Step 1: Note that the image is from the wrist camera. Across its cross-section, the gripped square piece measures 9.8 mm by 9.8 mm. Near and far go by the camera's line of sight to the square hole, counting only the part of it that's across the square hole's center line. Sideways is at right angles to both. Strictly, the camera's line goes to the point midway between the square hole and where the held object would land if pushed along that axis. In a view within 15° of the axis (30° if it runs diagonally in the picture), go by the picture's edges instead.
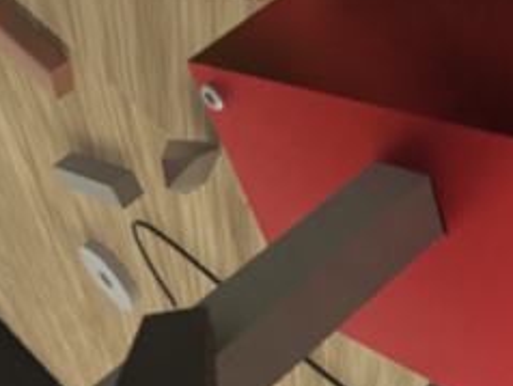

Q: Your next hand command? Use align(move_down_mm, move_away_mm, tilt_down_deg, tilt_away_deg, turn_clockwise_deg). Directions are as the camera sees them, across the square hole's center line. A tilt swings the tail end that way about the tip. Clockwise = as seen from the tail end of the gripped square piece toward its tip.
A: align(0.2, 0.1, 2, 2, 0)
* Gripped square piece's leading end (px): (408, 197)
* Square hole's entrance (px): (410, 197)
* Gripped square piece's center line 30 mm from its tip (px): (251, 330)
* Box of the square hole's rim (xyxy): [373, 158, 449, 236]
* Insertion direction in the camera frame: [0.73, -0.58, 0.37]
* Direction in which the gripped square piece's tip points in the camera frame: [0.74, -0.55, 0.39]

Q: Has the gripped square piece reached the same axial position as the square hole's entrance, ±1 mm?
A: Yes
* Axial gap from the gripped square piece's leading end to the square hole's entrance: 0 mm
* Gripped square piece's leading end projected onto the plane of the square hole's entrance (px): (410, 195)
